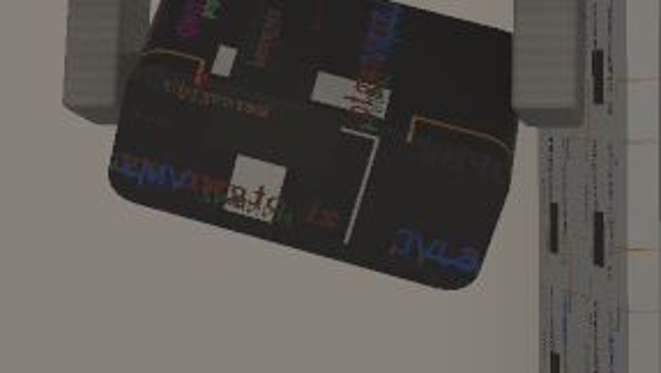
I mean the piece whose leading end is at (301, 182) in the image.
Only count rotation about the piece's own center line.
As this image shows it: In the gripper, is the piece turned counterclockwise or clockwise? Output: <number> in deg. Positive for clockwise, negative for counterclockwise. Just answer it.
19
